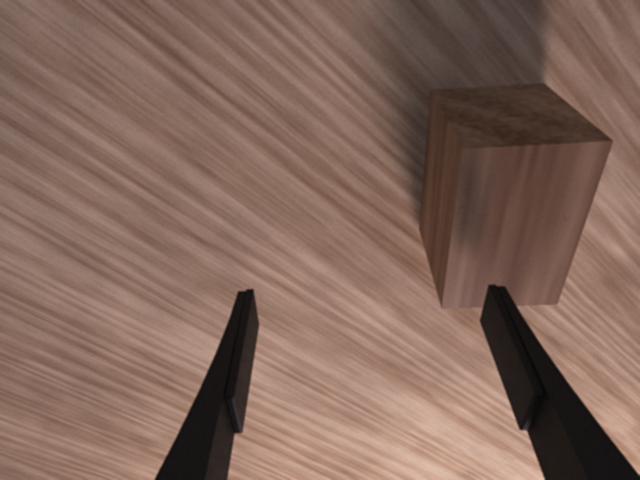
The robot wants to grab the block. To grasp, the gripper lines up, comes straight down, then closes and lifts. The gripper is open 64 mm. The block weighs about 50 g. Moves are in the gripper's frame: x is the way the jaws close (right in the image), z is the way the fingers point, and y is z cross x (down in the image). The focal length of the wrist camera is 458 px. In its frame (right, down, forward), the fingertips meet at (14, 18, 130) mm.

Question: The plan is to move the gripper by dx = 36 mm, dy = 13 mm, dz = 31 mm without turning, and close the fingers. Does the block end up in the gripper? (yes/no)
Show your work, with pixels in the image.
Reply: Open fingertips: (372, 268) and (555, 265)
Their height above the table: 21 mm
Way in: clear.
The fingers overlap it by 22 mm from their tips.
Width at the pads: 35 mm
Once gripped, the pads press on it head-on.
Weight: about 50 g
Center of mass: (493, 195), 26 mm horizontally from the middle of where it's gripped
The pads can hold that.
Answer: yes
